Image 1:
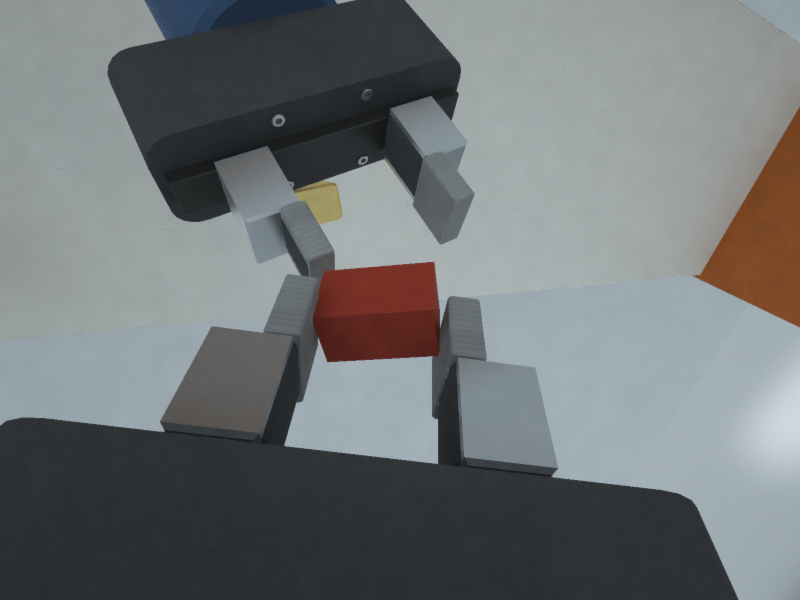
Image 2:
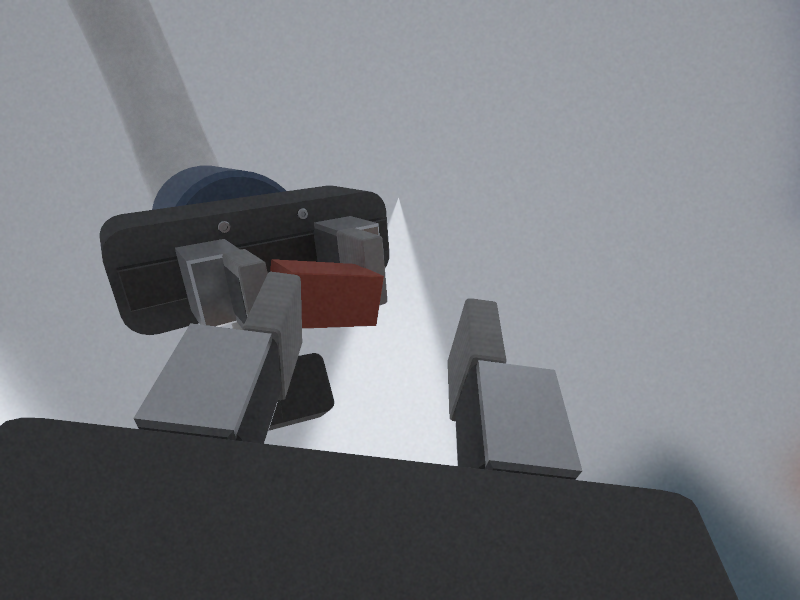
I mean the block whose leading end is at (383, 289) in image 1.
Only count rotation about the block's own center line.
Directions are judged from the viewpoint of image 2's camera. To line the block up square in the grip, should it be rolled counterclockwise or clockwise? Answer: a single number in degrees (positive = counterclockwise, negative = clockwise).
15
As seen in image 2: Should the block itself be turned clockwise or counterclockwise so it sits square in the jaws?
Counterclockwise
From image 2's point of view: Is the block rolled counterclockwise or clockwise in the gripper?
Clockwise
